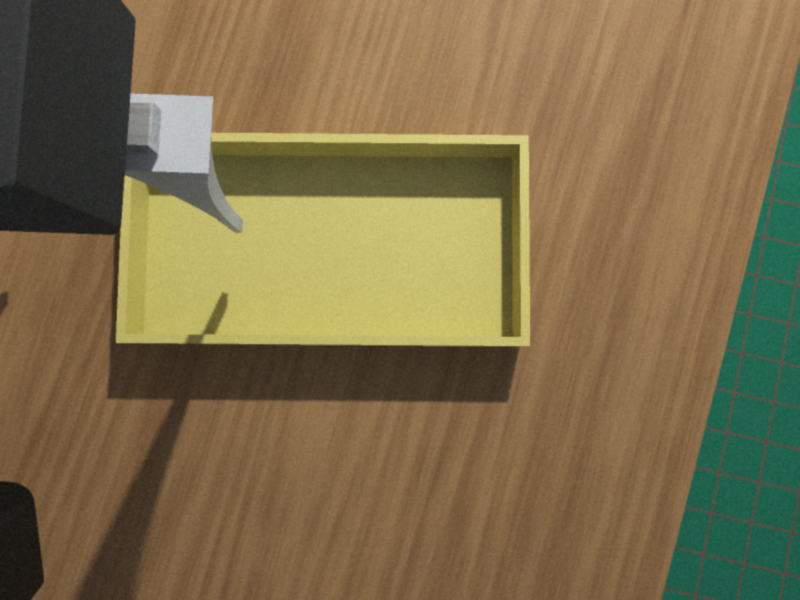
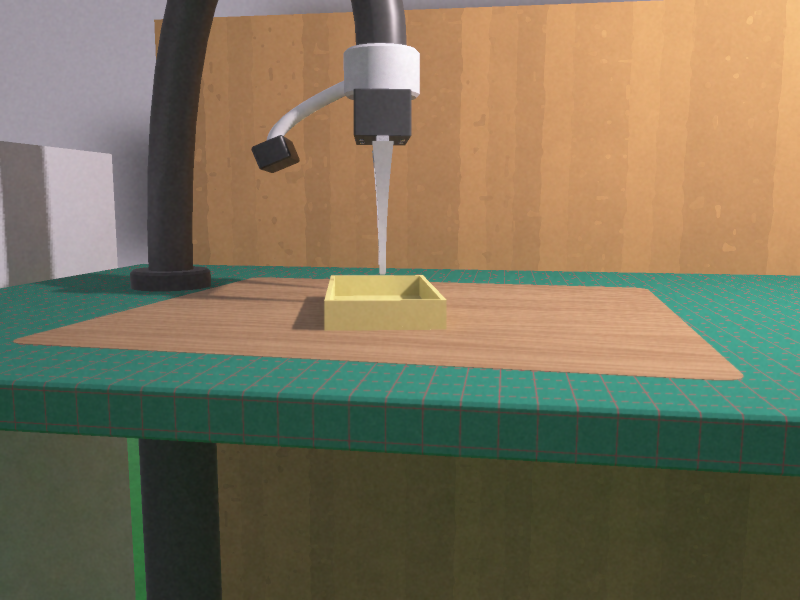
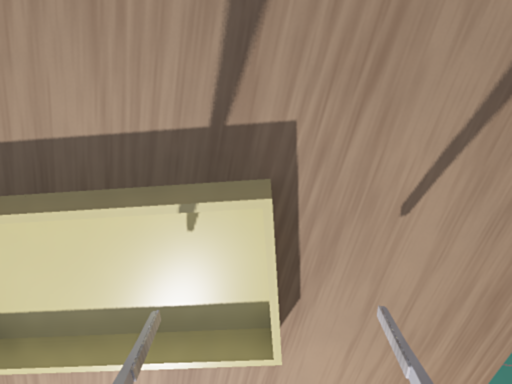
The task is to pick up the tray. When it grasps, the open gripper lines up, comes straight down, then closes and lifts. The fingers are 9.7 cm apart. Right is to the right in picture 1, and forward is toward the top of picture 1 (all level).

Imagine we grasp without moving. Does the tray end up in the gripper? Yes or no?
No
